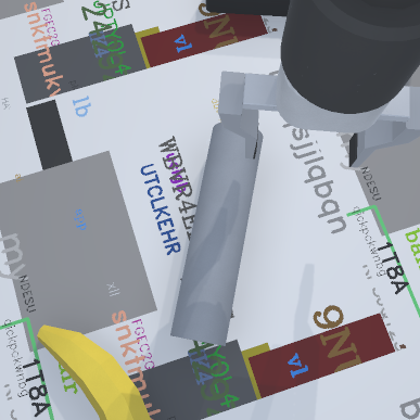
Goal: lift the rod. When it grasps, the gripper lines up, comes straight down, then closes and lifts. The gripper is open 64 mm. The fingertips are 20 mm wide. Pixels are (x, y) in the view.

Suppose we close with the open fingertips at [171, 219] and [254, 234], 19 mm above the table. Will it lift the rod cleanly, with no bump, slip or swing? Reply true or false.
true
